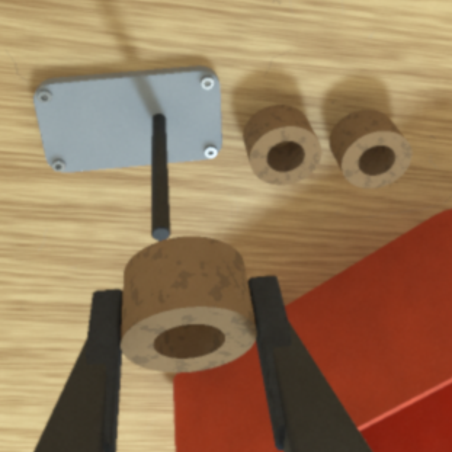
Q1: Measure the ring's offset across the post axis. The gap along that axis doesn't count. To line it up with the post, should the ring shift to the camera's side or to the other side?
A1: the other side

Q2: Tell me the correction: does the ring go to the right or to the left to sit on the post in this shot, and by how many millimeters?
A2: To the left, 6 millimeters

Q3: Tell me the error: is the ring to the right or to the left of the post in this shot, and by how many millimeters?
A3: To the right, 6 millimeters

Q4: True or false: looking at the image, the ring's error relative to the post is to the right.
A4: True

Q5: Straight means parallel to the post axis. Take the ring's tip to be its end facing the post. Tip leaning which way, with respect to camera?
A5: Toward the camera.

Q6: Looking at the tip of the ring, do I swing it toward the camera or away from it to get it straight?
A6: Away

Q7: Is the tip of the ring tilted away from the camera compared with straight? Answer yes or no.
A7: no
